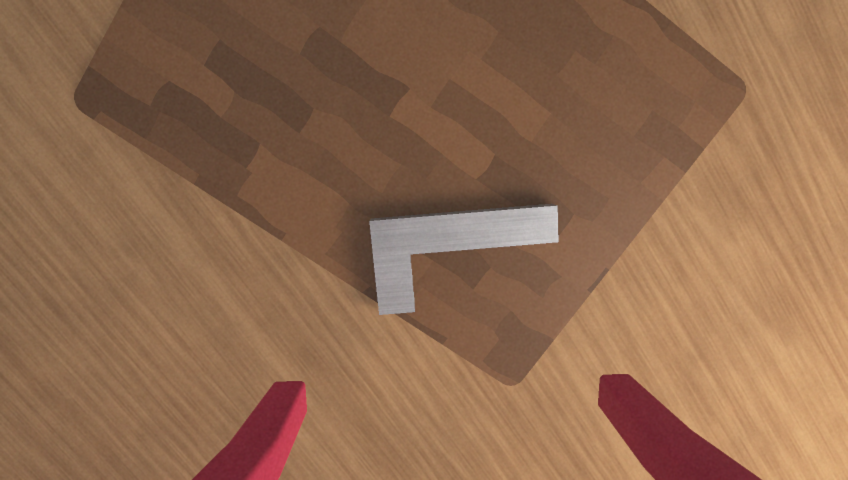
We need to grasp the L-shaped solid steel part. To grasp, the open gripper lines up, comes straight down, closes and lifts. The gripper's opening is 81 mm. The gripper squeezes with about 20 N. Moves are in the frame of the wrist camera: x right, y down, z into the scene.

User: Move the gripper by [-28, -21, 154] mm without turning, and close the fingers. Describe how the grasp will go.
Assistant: It's held firmly, and lifts cleanly.

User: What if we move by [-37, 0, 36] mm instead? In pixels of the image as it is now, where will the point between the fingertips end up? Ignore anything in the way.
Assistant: [344, 359]

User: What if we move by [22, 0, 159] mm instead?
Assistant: [472, 308]
